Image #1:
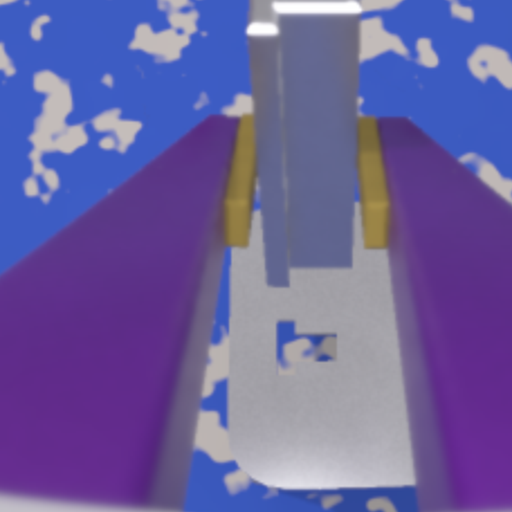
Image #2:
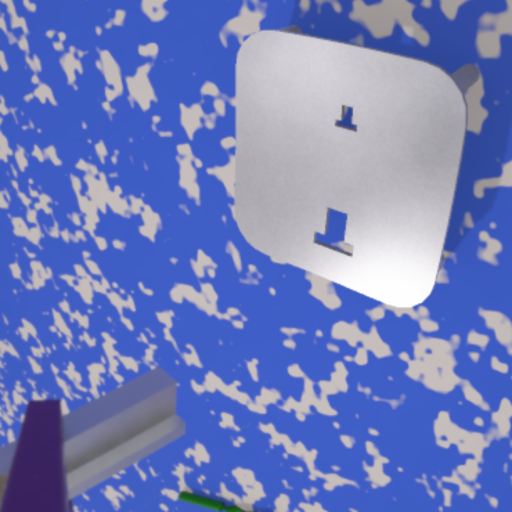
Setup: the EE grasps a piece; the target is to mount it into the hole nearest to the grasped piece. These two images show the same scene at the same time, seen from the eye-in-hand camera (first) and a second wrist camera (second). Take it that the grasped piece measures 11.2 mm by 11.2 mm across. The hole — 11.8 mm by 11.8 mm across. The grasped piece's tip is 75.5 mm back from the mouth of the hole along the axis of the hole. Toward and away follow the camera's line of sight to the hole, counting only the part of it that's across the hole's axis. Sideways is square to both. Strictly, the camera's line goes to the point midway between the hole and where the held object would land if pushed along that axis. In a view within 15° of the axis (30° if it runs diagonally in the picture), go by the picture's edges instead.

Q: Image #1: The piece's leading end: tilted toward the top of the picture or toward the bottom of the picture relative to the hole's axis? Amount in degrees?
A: 13° down

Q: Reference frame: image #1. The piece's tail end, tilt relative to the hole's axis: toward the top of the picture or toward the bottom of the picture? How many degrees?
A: 13° up

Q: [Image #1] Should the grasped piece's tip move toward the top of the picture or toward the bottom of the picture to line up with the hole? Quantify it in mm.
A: 3.6 mm up
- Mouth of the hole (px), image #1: x=306, y=347
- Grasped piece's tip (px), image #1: x=310, y=254
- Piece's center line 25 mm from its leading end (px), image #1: x=308, y=147
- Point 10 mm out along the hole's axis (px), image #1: x=307, y=336
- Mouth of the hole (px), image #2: x=335, y=230
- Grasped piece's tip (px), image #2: x=169, y=395
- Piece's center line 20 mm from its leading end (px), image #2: x=78, y=444
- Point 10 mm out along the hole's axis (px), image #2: x=318, y=245
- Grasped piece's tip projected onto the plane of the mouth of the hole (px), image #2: x=347, y=235
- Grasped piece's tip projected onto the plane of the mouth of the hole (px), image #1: x=307, y=364

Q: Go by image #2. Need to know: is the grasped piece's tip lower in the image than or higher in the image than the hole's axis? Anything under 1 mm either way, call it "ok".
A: Lower
